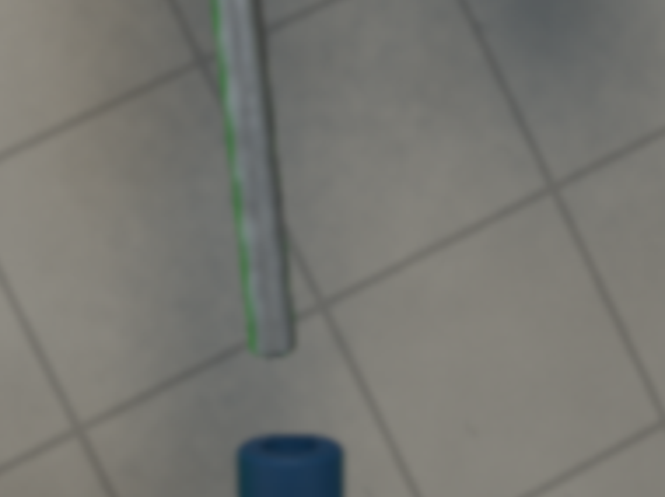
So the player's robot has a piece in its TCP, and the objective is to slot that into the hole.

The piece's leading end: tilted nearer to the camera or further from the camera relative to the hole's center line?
Further
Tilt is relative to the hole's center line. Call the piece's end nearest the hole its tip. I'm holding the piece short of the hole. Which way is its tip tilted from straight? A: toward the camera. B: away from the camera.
B
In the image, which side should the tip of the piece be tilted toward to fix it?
Left
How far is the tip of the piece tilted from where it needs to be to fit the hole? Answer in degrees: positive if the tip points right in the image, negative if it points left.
+4°
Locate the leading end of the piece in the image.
(274, 351)
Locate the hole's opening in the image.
(289, 445)
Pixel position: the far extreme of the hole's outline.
(289, 438)
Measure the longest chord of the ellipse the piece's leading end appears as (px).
48
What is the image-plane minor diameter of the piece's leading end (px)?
15
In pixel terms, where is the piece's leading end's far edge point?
(274, 344)
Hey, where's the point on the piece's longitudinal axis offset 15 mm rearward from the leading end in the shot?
(253, 158)
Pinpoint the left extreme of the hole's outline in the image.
(260, 445)
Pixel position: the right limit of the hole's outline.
(318, 444)
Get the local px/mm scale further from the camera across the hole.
3.3
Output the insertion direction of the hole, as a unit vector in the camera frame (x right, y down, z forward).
[0.03, 0.99, 0.15]
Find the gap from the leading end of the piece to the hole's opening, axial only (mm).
7
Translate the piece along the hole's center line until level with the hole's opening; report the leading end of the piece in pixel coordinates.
(276, 446)
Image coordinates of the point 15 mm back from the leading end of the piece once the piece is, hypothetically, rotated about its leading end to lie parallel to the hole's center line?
(269, 155)
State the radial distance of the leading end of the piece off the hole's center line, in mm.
1
